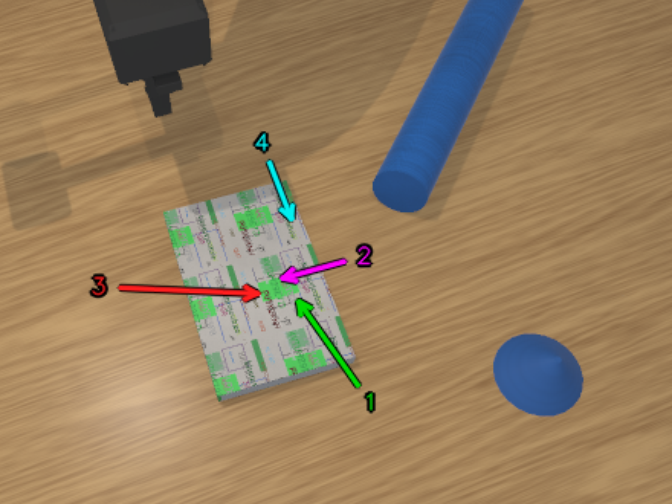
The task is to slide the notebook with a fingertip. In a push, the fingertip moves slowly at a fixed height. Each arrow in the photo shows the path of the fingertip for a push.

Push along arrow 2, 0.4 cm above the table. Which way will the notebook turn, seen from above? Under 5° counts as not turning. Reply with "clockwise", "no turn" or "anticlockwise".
no turn

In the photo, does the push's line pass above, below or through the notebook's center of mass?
Through it

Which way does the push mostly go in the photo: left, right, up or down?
left
